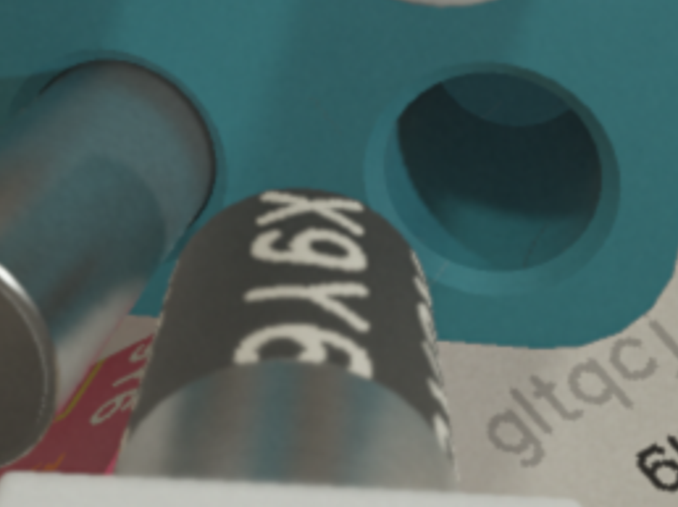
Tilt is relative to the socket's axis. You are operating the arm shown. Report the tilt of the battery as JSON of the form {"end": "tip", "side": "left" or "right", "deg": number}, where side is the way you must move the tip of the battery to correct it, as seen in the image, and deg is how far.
{"end": "tip", "side": "right", "deg": 11}
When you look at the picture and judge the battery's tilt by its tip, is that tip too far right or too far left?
The tip is too far left.
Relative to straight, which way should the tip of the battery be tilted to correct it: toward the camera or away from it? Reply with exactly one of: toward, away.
toward
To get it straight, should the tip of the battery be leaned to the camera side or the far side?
Lean it 7° to the camera side.
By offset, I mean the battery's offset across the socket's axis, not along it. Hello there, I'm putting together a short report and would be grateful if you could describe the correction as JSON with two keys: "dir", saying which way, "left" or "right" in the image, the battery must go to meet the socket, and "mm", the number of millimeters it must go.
{"dir": "right", "mm": 11}
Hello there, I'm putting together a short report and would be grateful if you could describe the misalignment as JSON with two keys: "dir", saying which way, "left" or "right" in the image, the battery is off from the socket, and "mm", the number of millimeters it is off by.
{"dir": "left", "mm": 11}
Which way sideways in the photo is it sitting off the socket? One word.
left
